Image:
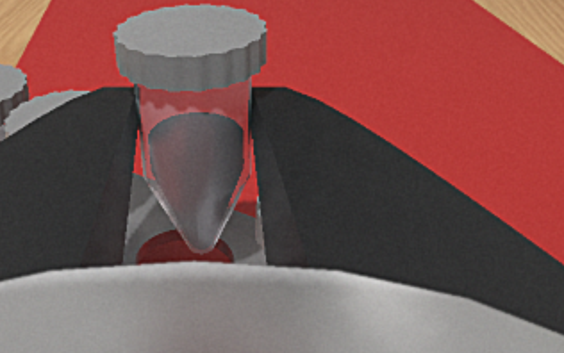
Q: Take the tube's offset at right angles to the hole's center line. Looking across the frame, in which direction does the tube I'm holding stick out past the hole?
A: To the right.

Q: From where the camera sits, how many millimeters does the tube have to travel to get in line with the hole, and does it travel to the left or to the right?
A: 3.9 mm, to the left

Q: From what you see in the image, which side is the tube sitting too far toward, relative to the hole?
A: The right

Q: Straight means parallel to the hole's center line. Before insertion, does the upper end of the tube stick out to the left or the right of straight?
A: left

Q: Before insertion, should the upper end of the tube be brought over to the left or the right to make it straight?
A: right

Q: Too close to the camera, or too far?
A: Too close.

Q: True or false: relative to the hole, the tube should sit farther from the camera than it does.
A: True
